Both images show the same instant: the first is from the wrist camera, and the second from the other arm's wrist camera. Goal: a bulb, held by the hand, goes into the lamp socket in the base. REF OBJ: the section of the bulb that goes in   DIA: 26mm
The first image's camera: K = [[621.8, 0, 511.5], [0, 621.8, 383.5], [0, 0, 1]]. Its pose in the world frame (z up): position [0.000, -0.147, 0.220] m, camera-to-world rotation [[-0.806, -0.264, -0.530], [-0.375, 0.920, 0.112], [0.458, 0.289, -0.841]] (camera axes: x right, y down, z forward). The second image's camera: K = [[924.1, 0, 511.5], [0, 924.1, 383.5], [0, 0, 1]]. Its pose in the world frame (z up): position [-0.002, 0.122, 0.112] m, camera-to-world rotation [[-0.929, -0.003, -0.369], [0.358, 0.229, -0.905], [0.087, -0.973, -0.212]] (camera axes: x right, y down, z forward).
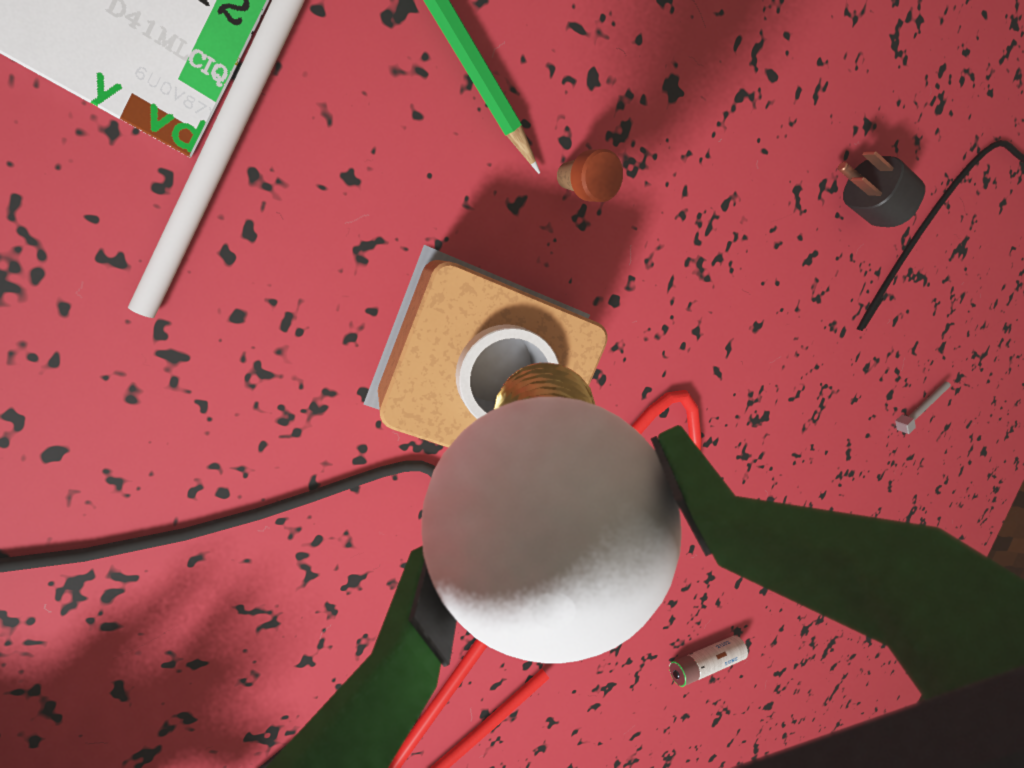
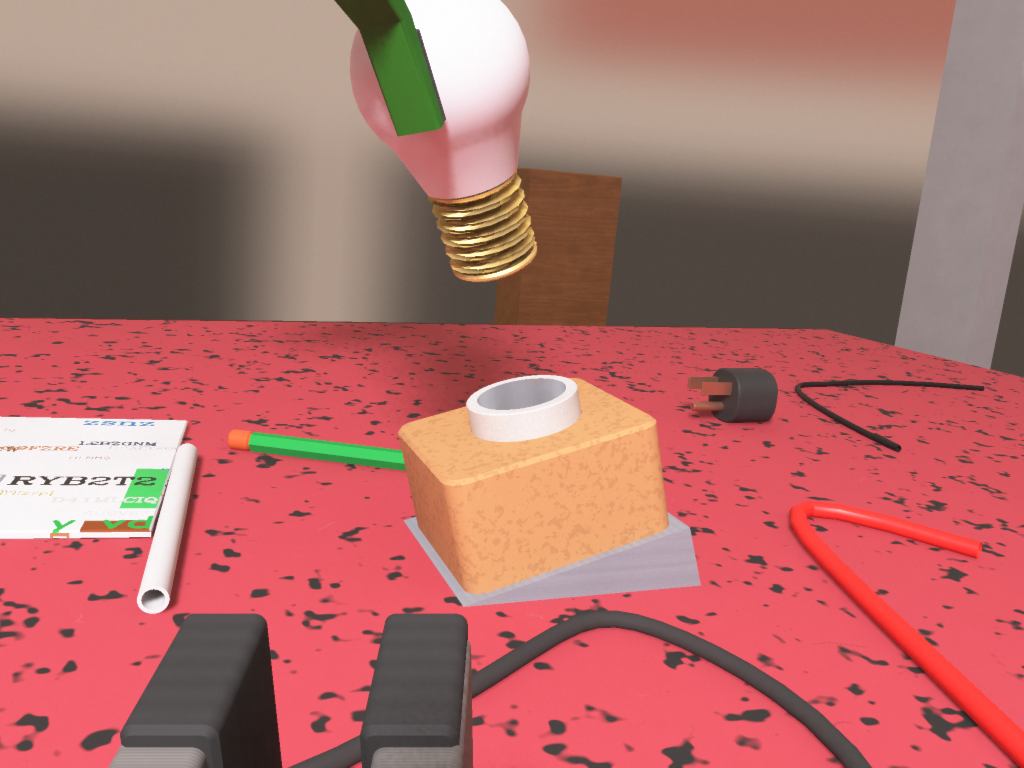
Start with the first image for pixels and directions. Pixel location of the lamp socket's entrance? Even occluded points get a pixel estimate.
(511, 379)

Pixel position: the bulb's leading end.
(544, 406)

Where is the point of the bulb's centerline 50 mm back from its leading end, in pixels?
(549, 509)

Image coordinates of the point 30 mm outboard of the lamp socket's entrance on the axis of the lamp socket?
(535, 401)

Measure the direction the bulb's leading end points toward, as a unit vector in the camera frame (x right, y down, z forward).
[0.03, -0.35, 0.94]

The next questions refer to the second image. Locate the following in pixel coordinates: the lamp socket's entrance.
(521, 393)

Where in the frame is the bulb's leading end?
(495, 260)

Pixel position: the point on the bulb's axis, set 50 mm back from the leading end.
(445, 90)

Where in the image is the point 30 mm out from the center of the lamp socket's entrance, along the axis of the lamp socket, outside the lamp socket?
(504, 296)

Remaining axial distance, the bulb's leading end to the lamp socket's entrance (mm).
40.5 mm

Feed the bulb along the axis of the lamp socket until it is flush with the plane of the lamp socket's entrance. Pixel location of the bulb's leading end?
(518, 393)

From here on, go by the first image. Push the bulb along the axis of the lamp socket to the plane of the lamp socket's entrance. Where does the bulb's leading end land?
(510, 376)

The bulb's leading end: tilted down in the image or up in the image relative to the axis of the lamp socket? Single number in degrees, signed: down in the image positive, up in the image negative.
-8

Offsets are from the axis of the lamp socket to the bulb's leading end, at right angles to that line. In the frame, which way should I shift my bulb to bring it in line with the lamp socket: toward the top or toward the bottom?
bottom

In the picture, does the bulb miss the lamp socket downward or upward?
It misses upward in the picture.

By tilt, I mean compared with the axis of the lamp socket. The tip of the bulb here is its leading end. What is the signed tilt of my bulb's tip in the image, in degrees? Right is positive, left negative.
15°

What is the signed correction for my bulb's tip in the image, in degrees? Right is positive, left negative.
-15°

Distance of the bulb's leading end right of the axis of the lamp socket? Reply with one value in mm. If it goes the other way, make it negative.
-0.4
